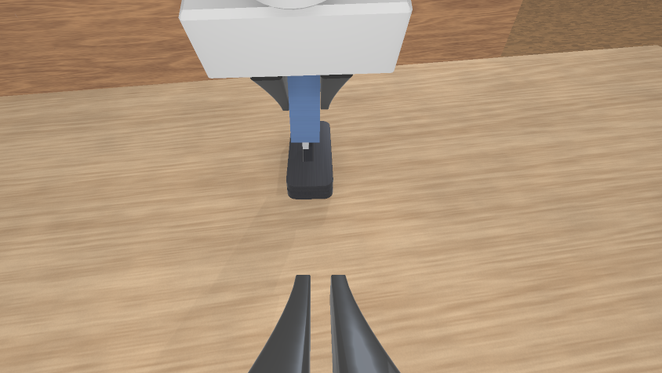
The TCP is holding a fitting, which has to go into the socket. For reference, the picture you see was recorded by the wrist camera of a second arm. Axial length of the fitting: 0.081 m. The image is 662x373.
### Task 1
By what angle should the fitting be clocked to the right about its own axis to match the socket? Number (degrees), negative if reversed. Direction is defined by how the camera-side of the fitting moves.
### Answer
0
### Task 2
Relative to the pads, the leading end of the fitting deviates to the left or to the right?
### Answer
left
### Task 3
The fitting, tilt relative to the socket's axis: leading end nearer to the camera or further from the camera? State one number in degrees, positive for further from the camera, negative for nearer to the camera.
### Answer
-6
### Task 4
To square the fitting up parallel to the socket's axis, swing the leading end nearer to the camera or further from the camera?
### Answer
further
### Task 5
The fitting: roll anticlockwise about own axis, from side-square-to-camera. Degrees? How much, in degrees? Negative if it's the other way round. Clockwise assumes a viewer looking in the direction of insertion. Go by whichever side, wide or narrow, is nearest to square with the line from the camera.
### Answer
-2
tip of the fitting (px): (306, 141)
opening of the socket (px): (307, 150)
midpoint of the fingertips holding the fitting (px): (305, 100)
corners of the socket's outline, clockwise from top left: (303, 141), (312, 141), (312, 160), (302, 160)
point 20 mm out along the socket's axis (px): (307, 131)
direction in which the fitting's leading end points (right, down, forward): [0.01, 0.78, 0.62]
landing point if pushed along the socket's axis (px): (306, 149)
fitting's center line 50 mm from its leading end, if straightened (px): (303, 87)
